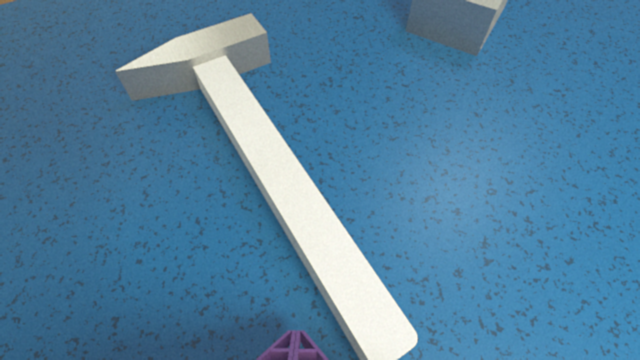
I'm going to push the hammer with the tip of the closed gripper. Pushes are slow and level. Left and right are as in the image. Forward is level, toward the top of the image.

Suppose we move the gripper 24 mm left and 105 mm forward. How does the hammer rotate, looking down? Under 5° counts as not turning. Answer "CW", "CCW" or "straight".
CCW

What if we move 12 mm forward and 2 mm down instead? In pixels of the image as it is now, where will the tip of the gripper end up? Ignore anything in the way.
(297, 309)

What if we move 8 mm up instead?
(295, 332)

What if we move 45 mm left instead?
(193, 335)

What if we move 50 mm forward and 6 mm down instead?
(300, 237)
